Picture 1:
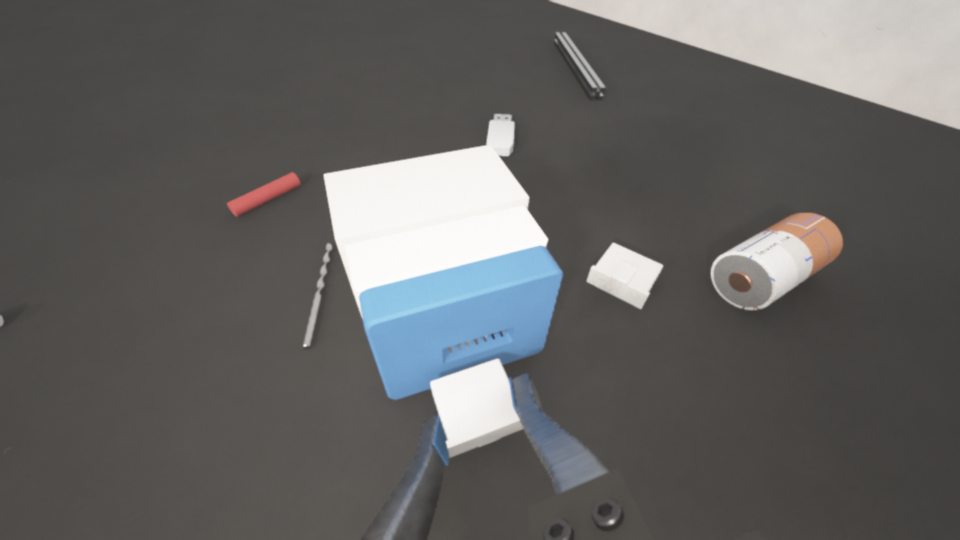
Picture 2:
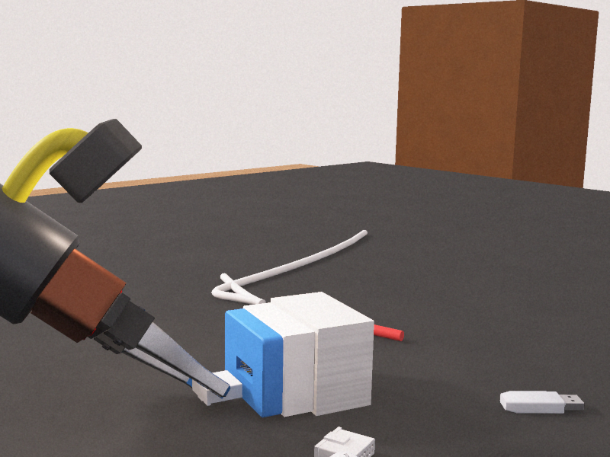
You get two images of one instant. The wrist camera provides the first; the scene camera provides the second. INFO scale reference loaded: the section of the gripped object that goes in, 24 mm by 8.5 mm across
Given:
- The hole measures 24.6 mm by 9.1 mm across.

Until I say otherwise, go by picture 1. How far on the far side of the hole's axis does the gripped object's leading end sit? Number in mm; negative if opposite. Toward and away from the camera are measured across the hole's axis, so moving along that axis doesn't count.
9
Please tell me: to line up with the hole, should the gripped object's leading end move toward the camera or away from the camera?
toward
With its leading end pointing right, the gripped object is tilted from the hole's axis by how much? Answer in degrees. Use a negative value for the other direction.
0
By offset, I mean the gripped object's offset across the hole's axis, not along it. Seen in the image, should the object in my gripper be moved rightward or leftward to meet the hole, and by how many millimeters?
Rightward, 8 mm
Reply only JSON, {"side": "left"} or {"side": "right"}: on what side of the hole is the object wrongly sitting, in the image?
{"side": "left"}
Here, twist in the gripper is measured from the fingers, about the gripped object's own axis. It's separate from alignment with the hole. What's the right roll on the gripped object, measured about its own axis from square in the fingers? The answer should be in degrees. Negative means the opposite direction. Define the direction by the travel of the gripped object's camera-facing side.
22
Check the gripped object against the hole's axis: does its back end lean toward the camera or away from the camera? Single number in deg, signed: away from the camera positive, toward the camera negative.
1
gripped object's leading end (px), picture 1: x=465, y=375
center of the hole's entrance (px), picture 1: x=478, y=345
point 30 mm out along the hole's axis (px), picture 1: x=516, y=433
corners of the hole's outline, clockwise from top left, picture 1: x=441, y=348, x=514, y=326, x=512, y=341, x=443, y=363
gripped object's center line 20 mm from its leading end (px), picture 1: x=487, y=432
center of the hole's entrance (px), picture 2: x=244, y=369
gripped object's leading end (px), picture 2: x=234, y=383
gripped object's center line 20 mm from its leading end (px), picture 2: x=202, y=389
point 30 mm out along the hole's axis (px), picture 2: x=194, y=378
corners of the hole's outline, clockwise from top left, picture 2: x=236, y=355, x=252, y=369, x=252, y=385, x=236, y=369
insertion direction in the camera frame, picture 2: [0.89, -0.07, 0.44]
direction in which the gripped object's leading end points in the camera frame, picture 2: [0.89, -0.08, 0.44]
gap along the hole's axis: 4 mm
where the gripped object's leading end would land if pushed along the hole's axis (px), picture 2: x=240, y=382
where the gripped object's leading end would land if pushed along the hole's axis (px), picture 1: x=462, y=366
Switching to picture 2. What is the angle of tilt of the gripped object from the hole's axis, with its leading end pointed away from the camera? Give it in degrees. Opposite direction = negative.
0
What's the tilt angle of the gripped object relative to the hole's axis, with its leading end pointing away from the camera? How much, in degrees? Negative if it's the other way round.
0
